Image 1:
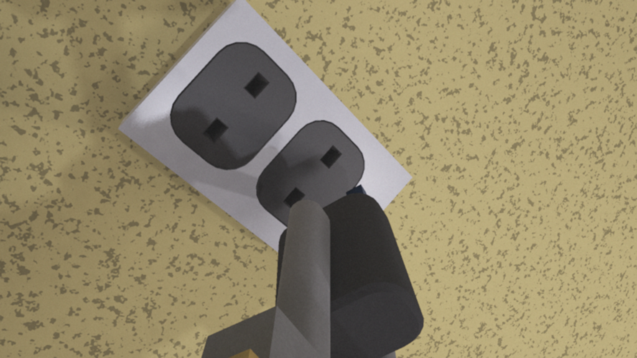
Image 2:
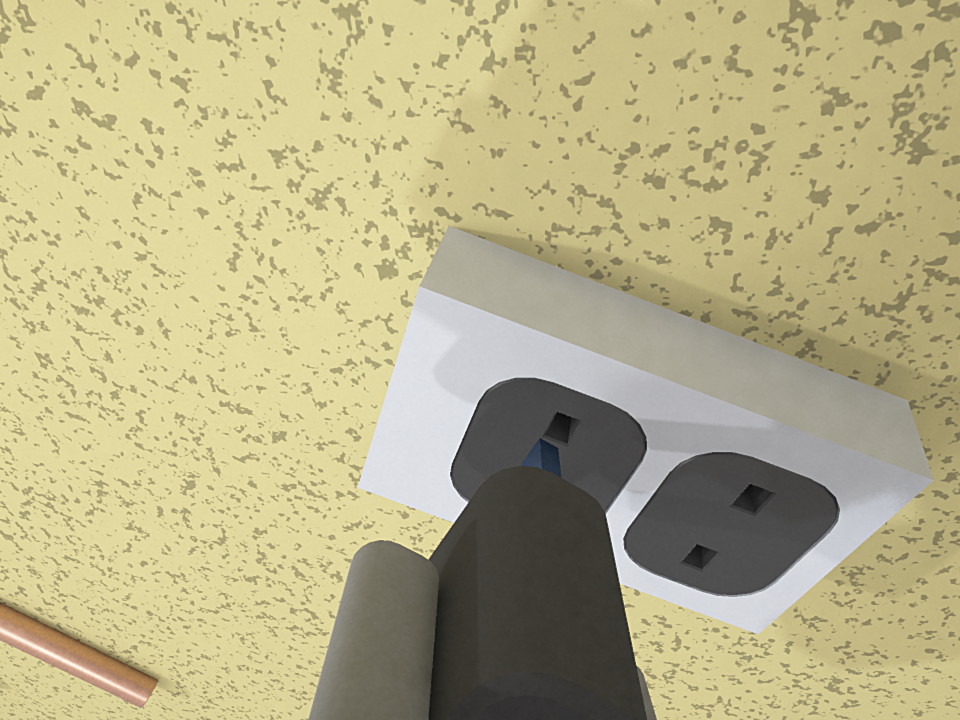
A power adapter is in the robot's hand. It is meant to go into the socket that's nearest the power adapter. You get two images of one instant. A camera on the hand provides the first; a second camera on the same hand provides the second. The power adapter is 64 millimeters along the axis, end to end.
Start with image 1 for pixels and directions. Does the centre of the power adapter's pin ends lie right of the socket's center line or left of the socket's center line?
Right
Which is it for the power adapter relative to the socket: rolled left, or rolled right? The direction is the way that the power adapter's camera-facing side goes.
Right
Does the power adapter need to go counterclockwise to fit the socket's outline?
Yes
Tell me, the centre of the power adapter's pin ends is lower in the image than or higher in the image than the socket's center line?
Lower
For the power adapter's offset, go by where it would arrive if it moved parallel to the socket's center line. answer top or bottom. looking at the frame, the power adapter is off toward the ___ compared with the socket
bottom
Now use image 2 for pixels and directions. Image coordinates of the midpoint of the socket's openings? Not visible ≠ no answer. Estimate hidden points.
[543, 463]
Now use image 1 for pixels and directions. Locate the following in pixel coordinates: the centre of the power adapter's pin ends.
[329, 205]
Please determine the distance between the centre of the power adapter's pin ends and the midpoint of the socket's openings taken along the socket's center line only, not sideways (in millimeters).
15.0
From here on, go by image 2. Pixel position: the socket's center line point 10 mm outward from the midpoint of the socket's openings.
[535, 499]
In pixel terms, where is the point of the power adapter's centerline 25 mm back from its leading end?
[507, 583]
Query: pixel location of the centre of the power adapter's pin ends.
[508, 497]
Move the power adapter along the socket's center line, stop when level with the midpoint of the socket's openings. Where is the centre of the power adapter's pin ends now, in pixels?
[521, 441]
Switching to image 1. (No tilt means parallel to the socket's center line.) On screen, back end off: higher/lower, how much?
Lower, 11°
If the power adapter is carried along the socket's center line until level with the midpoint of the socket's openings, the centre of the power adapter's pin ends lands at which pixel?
[316, 193]
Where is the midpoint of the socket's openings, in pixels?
[312, 177]
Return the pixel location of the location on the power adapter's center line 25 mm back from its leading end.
[335, 245]
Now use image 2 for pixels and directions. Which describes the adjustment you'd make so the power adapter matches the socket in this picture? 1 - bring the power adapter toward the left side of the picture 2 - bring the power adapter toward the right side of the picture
2
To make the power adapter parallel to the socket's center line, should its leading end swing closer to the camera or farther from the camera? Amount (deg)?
19 degrees closer
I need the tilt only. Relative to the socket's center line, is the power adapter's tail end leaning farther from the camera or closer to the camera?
Closer
